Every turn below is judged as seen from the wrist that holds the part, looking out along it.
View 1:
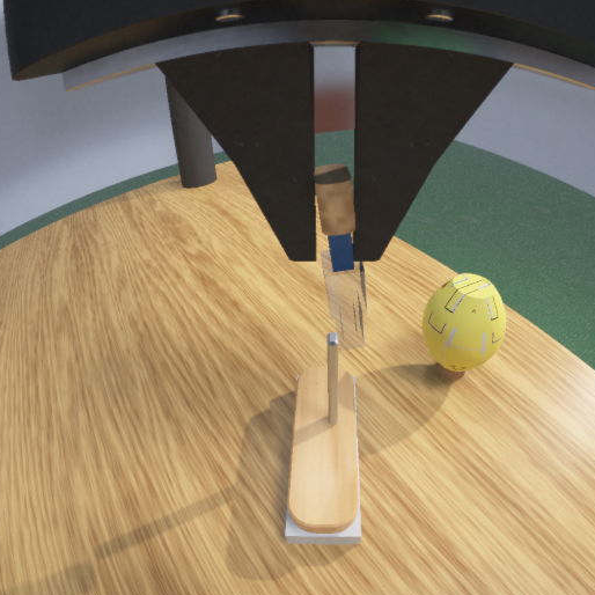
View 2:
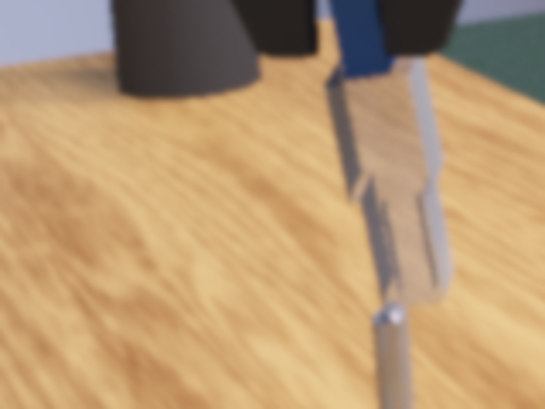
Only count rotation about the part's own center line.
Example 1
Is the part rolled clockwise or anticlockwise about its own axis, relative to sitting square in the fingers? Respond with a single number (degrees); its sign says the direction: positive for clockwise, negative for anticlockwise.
-6.1
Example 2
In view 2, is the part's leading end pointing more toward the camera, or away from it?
away
